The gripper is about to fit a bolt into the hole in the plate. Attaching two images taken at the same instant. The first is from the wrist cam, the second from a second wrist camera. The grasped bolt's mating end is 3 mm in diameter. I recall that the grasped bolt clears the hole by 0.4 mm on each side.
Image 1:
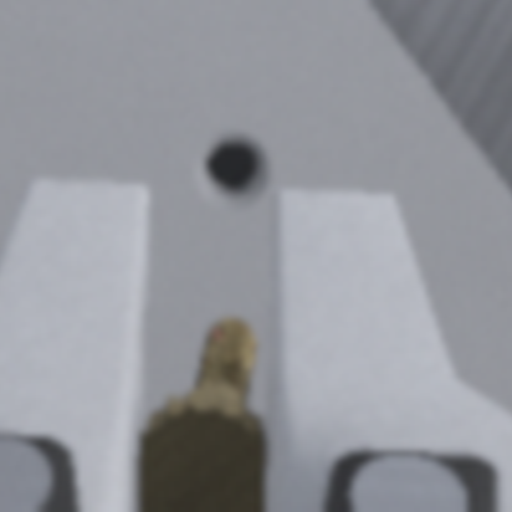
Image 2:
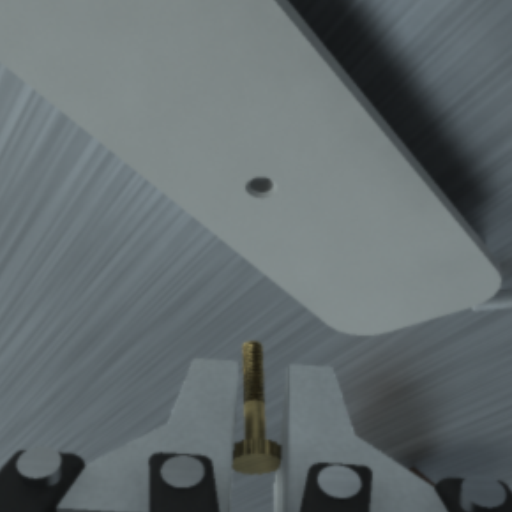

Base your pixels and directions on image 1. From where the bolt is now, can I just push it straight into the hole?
Not yet. Swing the bolt's tail end 4° right and 2° up in the image, pivoting on its leading end. Move the bolt 2.0 mm up in the image. Then push it straight in.
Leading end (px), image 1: (231, 342)
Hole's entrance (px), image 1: (232, 170)
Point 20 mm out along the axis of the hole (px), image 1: (232, 250)
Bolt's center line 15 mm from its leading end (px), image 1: (208, 452)
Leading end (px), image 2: (252, 345)
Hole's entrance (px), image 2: (261, 187)
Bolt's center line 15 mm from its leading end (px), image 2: (255, 440)
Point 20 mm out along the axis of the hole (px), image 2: (255, 289)
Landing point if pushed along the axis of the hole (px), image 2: (262, 179)
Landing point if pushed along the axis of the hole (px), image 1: (231, 201)
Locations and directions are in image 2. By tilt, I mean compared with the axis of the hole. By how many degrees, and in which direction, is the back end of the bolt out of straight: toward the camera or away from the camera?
3°, toward the camera
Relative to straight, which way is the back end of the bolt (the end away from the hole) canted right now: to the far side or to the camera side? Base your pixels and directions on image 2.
Camera side
